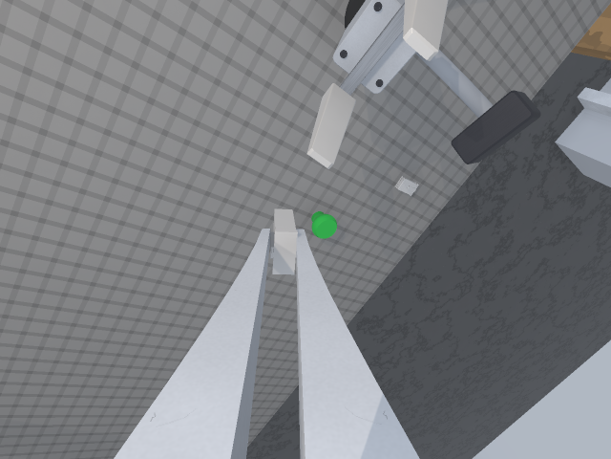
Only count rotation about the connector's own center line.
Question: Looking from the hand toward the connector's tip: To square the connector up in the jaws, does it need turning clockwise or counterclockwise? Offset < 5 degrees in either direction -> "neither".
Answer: neither
